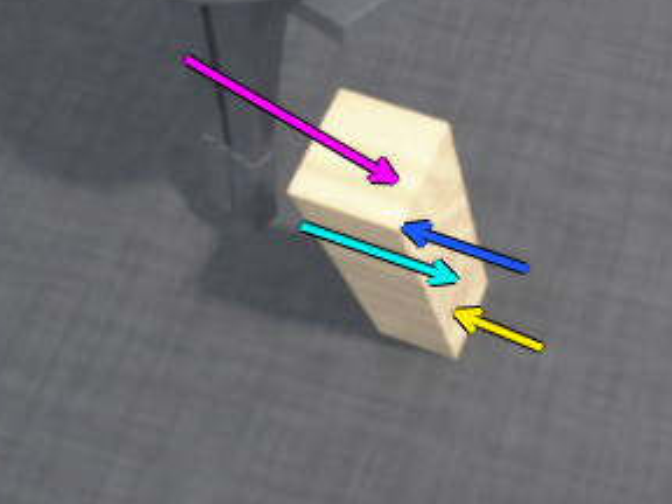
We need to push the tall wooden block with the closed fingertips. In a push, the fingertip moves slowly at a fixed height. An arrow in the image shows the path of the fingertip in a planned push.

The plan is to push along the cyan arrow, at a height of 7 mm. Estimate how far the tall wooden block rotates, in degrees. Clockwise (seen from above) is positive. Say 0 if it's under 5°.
61

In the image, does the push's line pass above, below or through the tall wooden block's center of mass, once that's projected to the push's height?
Above it

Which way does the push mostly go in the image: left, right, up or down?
right

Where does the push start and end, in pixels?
From [303, 226] to [452, 278]
